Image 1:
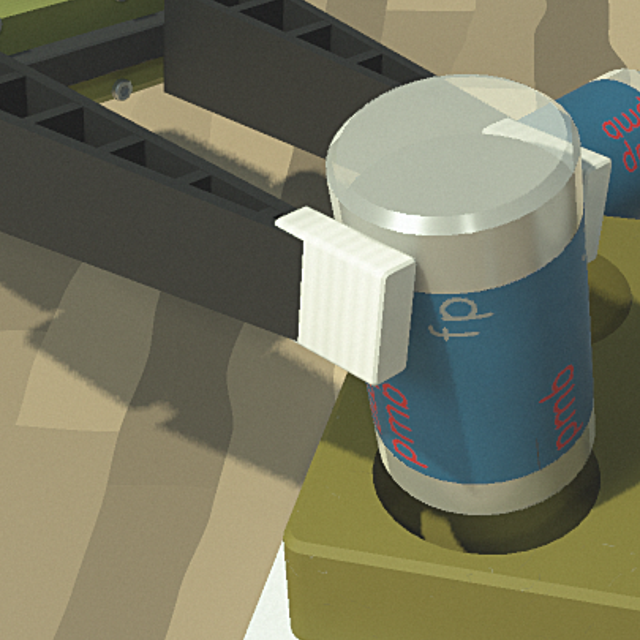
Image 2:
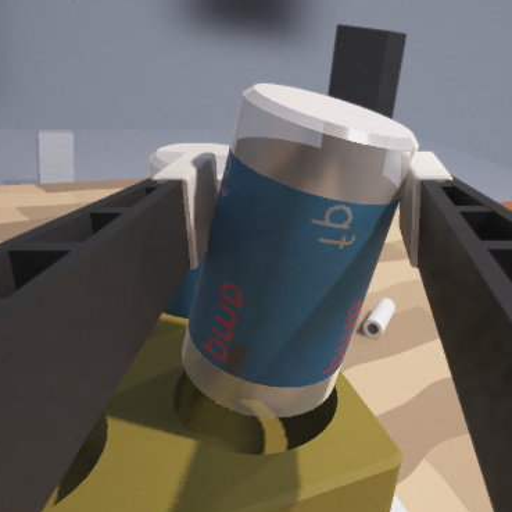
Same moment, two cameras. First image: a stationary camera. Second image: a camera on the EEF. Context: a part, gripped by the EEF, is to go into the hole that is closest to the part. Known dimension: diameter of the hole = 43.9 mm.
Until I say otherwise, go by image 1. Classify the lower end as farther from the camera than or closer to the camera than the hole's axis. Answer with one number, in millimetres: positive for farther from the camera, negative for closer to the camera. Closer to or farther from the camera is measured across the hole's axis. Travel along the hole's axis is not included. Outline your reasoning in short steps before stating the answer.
Image 1: lower end at (486, 436), hole at (485, 471)
Image 2: lower end at (259, 365), hole at (258, 390)
Let g be the gap along the axis, d the offset away from image 1's camera, and s the offset to the right in image 1
s ≈ 0.0 mm
In image 1 it looks 6.6 mm out along the axis: 0.73 g + 0.68 d = 6.6
In image 2 it looks 6.4 mm out along the axis: 0.78 g - 0.34 d + 0.53 s = 6.4
Solving: g = 8.5 mm, d = 0.6 mm
So: +0.6

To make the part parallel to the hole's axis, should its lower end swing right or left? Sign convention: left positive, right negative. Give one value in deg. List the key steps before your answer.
Lower end at (486, 436)
50 mm back along its center line: (462, 239)
If it were straight, that would be at (491, 217)
The difference has a component of 28.4 px left
At about 5.91 px/mm, that's 28.4 / 5.91 = 4.8 mm
Its tail end leans asin(4.8 / 50) = 6° that way, so its lower end points right
So: +6

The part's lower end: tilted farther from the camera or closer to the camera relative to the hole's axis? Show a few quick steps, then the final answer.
If it were straight, the part would be seen about 48° from end-on
It's seen about 42° from end-on
Its tail end leans 48 - 42 = 6° closer to the camera, so its lower end points farther from the camera
So: farther

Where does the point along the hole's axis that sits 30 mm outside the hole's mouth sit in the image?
(488, 349)

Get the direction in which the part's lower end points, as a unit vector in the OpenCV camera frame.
[0.15, 0.74, 0.65]

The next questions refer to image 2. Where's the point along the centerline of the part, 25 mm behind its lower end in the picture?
(283, 284)

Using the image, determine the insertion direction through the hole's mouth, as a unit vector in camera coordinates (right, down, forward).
[-0.14, 0.94, 0.30]

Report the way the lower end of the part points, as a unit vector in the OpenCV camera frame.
[-0.29, 0.91, 0.29]

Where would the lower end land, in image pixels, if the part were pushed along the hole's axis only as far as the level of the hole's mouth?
(256, 391)

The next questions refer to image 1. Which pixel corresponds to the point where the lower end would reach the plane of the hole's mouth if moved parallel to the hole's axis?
(485, 469)
